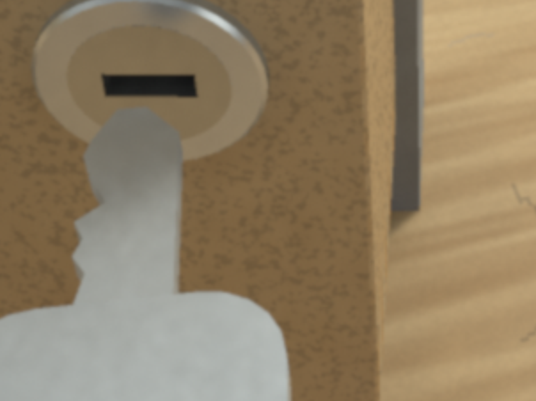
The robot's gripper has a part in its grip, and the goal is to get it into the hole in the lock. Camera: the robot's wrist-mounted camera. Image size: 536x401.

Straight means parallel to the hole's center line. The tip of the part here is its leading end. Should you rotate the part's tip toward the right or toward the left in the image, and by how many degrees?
Toward the right, 7°

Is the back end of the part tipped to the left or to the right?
right

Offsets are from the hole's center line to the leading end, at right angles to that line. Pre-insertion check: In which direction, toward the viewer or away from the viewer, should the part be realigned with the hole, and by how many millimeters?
Away from the viewer, 3 mm

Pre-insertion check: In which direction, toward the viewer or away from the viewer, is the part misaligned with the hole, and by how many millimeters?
Toward the viewer, 3 mm
